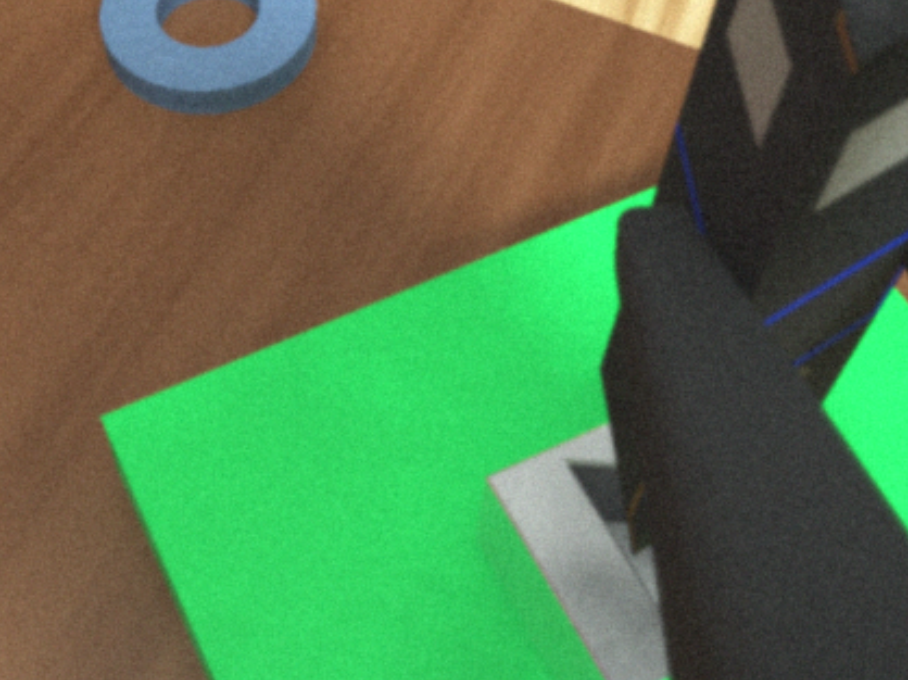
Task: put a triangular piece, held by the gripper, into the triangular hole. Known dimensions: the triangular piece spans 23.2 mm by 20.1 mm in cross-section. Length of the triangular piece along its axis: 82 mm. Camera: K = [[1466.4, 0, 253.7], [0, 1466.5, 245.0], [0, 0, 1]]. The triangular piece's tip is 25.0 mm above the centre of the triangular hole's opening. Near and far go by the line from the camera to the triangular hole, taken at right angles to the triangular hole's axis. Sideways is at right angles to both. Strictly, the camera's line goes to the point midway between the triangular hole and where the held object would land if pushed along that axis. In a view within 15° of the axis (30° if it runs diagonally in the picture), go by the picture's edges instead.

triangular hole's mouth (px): (675, 524)
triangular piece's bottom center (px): (674, 456)
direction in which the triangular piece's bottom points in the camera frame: [0.04, 0.55, 0.83]
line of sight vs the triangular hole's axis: 27°
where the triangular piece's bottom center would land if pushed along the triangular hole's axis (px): (640, 545)
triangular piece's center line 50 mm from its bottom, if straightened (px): (778, 190)

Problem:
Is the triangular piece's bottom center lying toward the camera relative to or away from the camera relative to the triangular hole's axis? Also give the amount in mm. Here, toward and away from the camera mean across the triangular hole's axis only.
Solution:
toward, 4.7 mm

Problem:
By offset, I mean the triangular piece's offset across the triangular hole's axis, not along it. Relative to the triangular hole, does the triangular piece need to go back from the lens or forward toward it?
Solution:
Back from the lens, 4.7 mm.

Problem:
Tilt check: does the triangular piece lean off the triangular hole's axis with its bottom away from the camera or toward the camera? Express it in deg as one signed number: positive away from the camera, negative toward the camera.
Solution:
1

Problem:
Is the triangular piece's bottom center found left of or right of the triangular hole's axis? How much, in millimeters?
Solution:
left, 3.0 mm

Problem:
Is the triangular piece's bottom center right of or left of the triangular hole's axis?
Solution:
left

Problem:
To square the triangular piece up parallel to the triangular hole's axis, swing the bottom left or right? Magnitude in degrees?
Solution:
right, 1°

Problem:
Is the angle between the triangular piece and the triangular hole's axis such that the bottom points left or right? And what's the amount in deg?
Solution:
left, 1°

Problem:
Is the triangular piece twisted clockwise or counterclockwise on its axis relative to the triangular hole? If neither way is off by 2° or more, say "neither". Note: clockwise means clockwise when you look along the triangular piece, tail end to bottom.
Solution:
clockwise

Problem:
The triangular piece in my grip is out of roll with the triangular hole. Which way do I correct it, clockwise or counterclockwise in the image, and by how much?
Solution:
Counterclockwise, by 22°.
